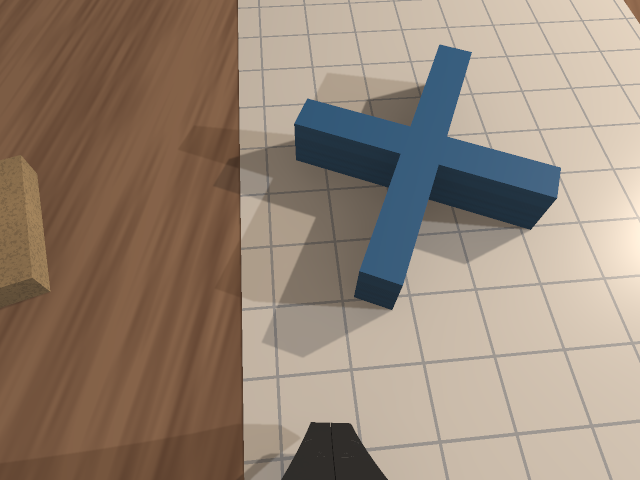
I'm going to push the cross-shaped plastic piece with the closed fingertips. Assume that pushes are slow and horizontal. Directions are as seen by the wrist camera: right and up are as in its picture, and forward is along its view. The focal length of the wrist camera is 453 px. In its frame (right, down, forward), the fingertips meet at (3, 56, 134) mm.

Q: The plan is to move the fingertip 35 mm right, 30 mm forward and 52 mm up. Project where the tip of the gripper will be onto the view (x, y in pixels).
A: (424, 248)

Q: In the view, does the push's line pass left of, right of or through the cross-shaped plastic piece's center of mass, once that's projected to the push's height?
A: Right of it

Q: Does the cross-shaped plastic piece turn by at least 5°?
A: Yes

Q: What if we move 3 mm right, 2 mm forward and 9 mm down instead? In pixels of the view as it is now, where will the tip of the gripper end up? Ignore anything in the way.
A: (341, 457)

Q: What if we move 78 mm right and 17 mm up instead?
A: (595, 369)

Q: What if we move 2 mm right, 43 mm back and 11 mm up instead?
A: (346, 466)

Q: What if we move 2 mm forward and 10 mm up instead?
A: (330, 391)
